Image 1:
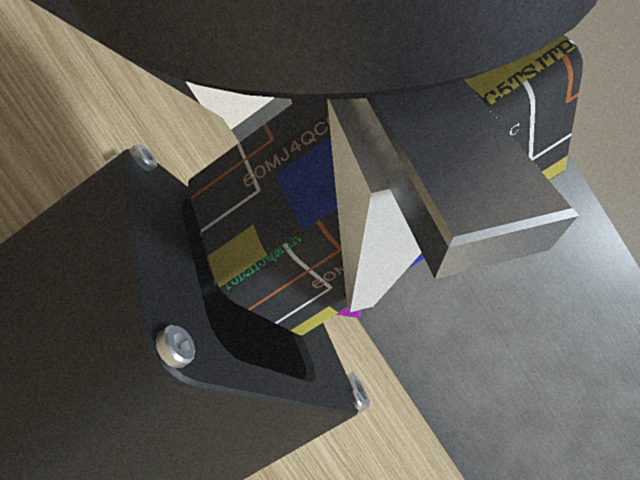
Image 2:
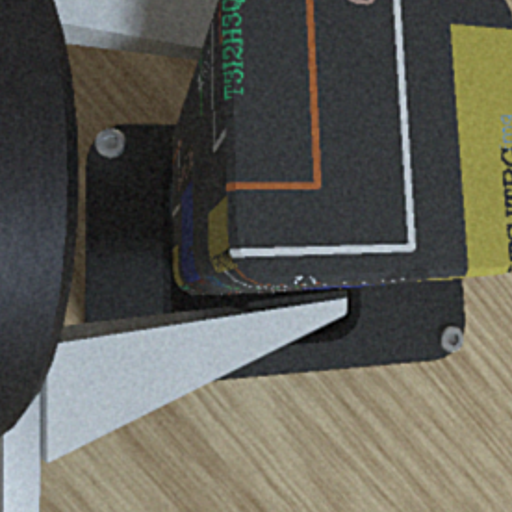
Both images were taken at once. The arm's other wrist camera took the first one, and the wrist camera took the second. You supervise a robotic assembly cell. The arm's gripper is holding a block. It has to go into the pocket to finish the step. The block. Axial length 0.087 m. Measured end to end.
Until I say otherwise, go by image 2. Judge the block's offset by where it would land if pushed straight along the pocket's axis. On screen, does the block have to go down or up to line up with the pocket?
Down
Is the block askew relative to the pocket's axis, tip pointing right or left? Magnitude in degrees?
0 degrees
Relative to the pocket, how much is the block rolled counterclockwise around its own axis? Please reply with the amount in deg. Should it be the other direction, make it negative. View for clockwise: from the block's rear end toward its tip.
0
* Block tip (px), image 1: [246, 260]
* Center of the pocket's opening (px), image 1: [253, 291]
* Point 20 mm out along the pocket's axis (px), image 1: [312, 253]
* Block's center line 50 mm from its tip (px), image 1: [391, 162]
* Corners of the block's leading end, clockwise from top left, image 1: [185, 177], [263, 240], [303, 337], [216, 294]
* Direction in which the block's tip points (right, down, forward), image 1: [-0.83, 0.55, 0.14]
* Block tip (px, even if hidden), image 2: [261, 205]
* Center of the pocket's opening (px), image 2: [265, 245]
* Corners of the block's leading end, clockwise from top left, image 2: [175, 122], [336, 127], [343, 284], [177, 292]
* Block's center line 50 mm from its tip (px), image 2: [314, 168]
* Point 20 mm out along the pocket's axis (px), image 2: [283, 238]
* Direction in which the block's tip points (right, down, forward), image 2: [-0.33, 0.16, 0.93]
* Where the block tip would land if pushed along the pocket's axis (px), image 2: [260, 206]
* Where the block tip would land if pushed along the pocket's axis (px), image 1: [242, 263]
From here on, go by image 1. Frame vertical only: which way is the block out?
Toward the top
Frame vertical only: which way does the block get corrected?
Toward the bottom
